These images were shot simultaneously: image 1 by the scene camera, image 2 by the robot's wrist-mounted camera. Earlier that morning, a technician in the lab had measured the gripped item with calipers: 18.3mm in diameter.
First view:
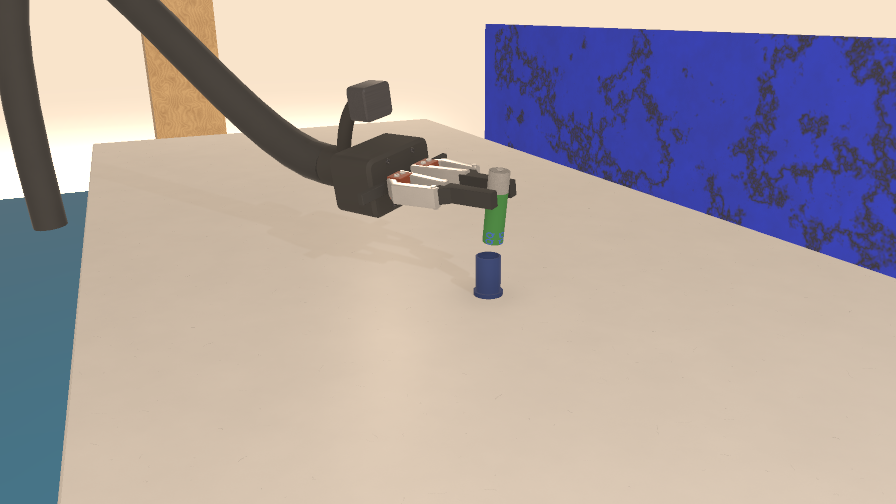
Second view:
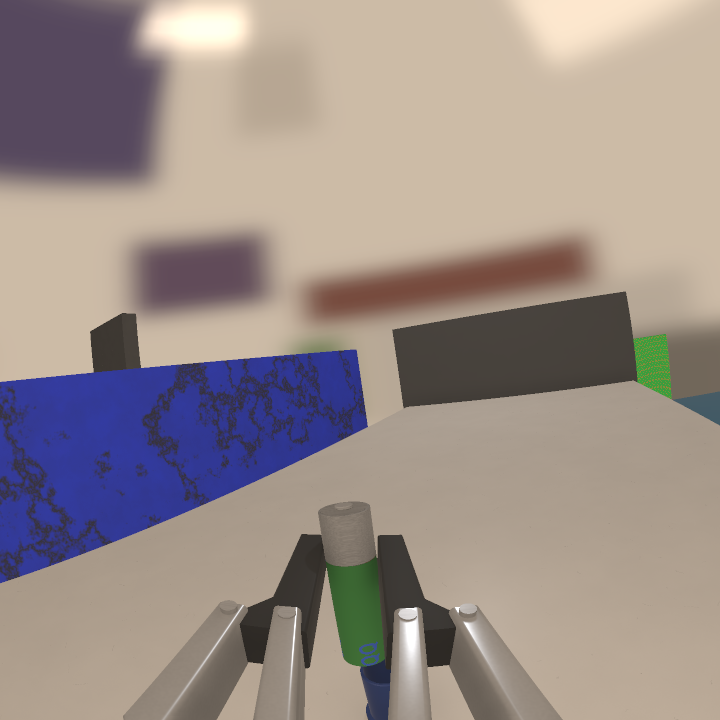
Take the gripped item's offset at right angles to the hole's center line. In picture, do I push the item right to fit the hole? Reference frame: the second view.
Yes
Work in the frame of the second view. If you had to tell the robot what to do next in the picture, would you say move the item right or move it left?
I'd say move it right.
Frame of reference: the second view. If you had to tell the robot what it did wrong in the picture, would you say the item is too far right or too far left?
I'd say it's too far left.
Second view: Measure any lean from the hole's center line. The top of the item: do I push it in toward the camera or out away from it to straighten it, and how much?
In toward the camera, 6.6 degrees
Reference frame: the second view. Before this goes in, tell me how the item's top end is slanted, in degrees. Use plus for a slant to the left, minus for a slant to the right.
-1.9°
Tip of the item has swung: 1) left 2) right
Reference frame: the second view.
1
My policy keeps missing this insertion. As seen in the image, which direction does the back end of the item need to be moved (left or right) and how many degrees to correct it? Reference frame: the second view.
Left, 1.9 degrees
